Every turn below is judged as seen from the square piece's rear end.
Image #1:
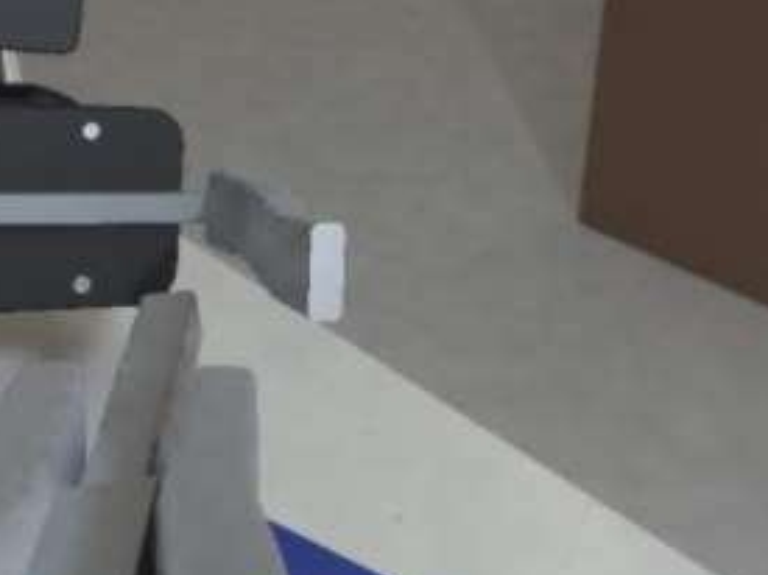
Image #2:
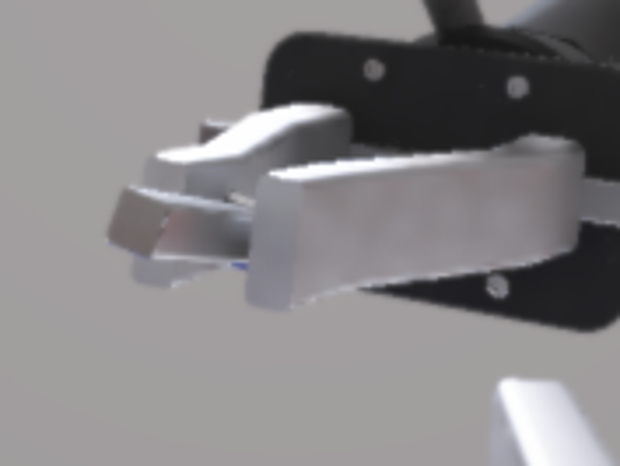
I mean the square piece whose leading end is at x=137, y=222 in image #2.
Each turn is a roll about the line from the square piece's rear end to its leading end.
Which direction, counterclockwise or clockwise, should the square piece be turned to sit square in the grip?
Clockwise

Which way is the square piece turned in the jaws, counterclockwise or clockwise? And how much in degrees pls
10° counterclockwise
